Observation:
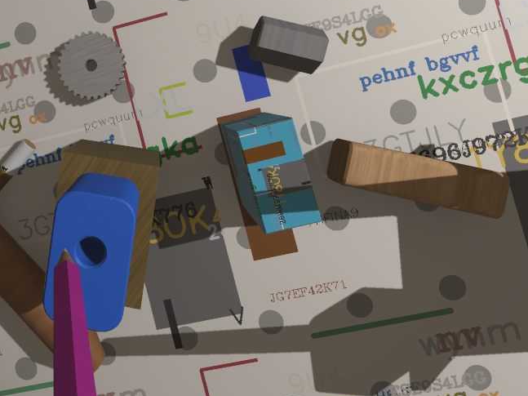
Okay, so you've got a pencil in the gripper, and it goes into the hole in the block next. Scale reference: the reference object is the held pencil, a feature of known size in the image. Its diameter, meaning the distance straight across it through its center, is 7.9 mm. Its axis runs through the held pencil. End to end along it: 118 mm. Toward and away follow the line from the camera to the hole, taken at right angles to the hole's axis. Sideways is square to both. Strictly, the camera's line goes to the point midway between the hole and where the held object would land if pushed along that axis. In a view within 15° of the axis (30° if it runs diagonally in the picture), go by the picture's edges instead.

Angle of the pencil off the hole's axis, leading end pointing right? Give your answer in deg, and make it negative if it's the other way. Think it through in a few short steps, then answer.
Leading end at [64, 249]
50 mm back along its center line: [71, 352]
If it were straight, that would be at [9, 346]
The difference has a component of 58.6 px right
At about 5.12 px/mm, that's 58.6 / 5.12 = 11.4 mm
Its back end leans asin(11.4 / 50) = 13° that way, so its leading end points left
Final answer: -13
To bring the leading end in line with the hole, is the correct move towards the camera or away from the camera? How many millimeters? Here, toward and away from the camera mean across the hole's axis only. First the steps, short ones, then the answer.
Leading end at [64, 249], hole at [90, 252]
Gap along the axis ≈ 34.1 mm
Pushed straight in, it lands at [83, 217]
Its miss has a component of 28.2 px towards the camera
Scale that way ≈ 2.48 px/mm
Offset = 28.2 / 2.48 = 11.4 mm
Final answer: away, 11.4 mm
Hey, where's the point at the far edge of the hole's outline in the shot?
[84, 265]
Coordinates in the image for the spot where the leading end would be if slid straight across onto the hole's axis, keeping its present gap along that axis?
[73, 294]
